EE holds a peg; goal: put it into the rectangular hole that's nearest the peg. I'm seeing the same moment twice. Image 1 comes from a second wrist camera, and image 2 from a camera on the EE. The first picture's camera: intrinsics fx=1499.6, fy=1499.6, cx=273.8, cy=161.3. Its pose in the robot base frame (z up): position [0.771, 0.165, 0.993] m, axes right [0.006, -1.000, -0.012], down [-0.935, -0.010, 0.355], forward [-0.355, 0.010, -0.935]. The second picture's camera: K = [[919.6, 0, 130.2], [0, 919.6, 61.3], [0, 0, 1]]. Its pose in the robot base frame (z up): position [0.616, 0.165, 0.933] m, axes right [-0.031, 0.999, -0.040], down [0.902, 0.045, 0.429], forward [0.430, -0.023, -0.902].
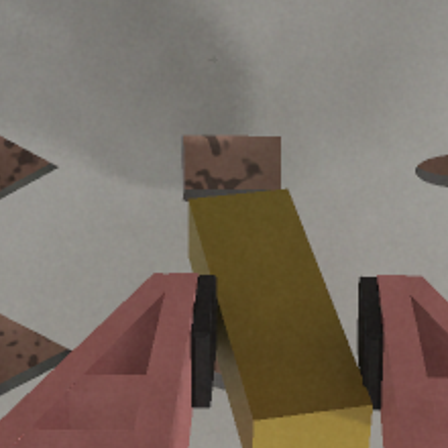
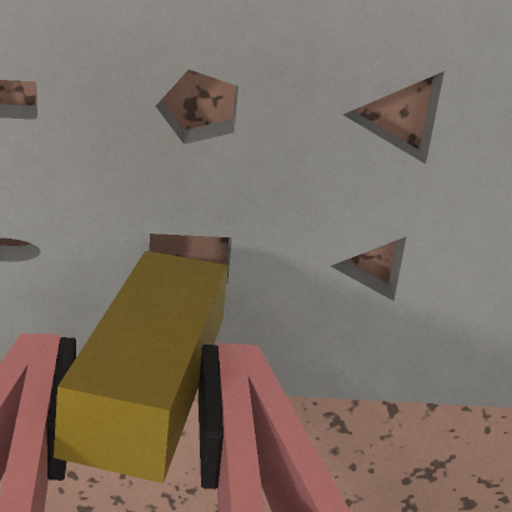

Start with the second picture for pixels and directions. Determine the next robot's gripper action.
Tilt the peg's tail end 12.2° to the right and 14.8° further from the camera, pivoting on its tip. Move the peg 0.9 mm to the right and 3.1 mm further from the camera. Then push it straight in.
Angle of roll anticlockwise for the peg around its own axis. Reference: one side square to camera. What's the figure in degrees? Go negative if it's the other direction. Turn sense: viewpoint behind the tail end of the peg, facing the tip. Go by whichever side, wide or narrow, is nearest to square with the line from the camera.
+19.5
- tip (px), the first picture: (237, 222)
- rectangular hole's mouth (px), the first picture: (231, 168)
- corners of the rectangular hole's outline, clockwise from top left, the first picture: (181, 135), (281, 136), (281, 202), (182, 201)
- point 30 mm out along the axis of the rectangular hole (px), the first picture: (220, 270)
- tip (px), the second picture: (183, 285)
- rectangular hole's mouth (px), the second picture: (189, 259)
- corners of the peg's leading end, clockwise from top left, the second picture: (145, 250), (228, 265), (222, 320), (141, 304)
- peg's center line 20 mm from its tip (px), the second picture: (150, 353)
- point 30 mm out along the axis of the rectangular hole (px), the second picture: (193, 410)
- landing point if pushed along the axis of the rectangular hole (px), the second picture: (183, 242)
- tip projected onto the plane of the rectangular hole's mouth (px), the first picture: (240, 191)
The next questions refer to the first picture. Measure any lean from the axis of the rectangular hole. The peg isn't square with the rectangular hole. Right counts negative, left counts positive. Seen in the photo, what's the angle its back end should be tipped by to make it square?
14.5°
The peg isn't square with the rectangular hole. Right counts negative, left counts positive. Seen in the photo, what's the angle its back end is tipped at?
-14.5°
